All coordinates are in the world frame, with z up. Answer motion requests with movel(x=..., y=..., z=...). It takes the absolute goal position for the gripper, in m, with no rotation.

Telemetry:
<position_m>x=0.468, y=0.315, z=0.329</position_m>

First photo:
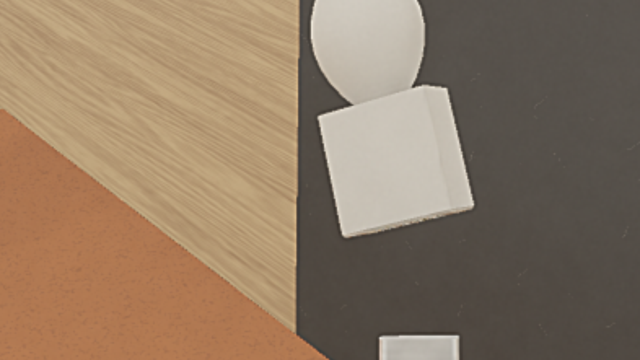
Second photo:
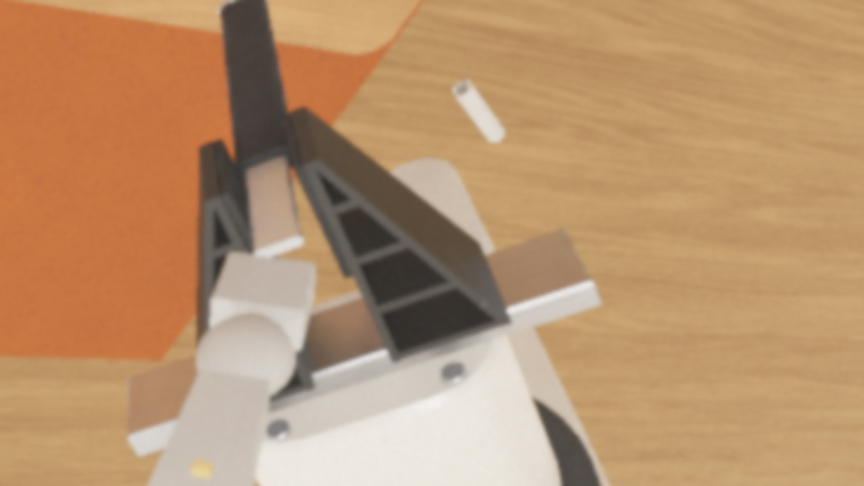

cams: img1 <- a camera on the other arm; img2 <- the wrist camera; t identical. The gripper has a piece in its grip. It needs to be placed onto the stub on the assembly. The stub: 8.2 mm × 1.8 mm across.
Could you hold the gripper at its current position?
movel(x=0.468, y=0.315, z=0.329)
